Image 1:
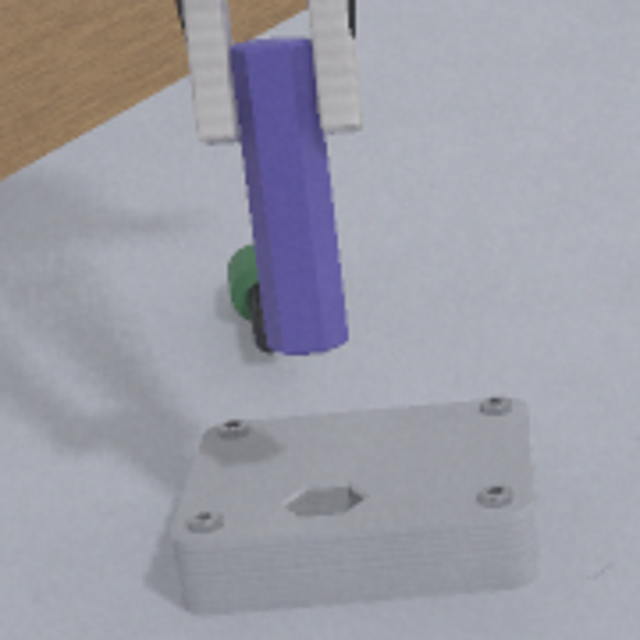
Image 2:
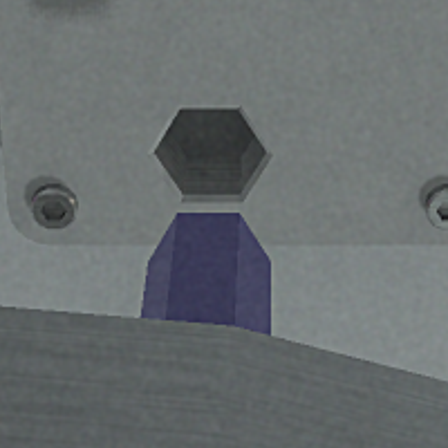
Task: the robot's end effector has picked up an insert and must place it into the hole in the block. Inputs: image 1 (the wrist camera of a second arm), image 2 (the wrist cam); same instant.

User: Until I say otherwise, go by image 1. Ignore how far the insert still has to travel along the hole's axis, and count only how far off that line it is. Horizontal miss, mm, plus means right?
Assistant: 1 mm

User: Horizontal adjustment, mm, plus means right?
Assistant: -1 mm

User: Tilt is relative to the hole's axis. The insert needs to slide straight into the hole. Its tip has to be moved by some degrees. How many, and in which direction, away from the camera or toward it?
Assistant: 6 degrees, away from the camera.

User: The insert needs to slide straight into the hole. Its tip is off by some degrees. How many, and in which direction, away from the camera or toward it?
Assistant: 6 degrees, toward the camera.

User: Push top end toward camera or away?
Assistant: toward

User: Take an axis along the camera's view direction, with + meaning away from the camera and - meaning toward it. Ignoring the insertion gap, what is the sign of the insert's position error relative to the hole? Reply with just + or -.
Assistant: +

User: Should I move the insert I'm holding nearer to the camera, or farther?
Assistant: I should move it nearer.
